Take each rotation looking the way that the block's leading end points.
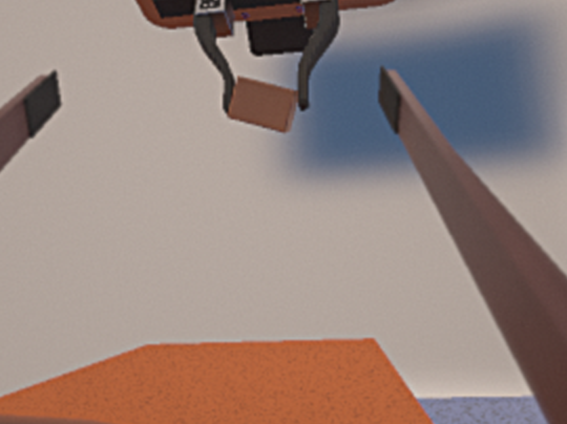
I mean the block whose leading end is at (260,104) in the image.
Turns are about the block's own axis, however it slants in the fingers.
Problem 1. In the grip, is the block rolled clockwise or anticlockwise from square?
anticlockwise

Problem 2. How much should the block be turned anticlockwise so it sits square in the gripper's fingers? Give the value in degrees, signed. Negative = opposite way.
-19
